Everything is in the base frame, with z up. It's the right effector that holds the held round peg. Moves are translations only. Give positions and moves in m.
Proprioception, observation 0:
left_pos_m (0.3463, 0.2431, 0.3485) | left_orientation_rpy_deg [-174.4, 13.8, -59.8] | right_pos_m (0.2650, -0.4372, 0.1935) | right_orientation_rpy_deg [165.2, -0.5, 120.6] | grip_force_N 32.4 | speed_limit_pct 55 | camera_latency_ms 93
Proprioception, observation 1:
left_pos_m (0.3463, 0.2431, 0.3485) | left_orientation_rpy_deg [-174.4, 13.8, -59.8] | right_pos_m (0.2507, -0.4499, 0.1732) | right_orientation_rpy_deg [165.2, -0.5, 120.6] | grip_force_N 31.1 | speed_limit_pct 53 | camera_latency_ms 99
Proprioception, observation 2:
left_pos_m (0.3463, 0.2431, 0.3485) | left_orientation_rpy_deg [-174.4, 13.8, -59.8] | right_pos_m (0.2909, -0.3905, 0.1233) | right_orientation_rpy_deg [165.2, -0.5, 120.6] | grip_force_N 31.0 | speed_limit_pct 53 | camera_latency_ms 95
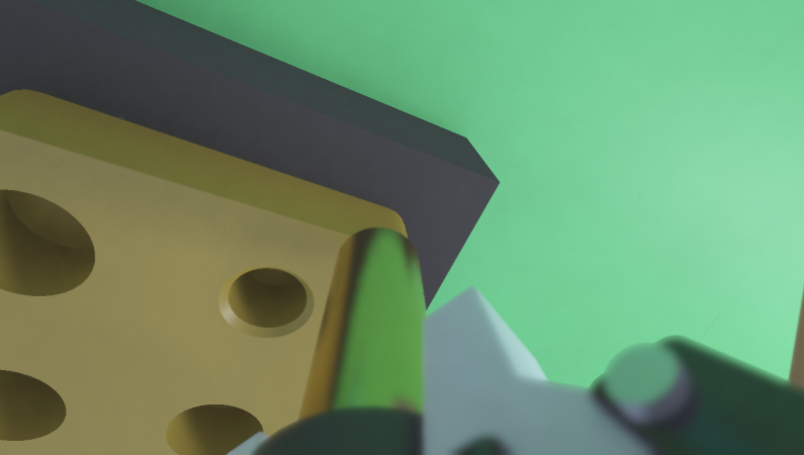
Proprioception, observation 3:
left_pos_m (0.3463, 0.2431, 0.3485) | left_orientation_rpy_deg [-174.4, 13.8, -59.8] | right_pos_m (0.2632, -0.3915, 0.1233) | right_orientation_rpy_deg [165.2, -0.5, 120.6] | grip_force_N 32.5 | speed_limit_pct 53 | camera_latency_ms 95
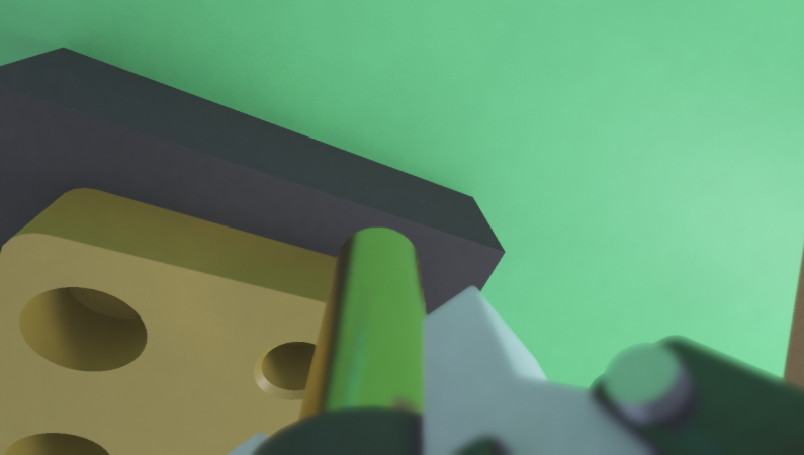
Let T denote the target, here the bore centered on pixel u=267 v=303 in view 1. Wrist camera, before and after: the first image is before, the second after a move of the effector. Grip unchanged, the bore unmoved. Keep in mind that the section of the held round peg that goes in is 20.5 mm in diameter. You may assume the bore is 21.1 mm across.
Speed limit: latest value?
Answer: 53%
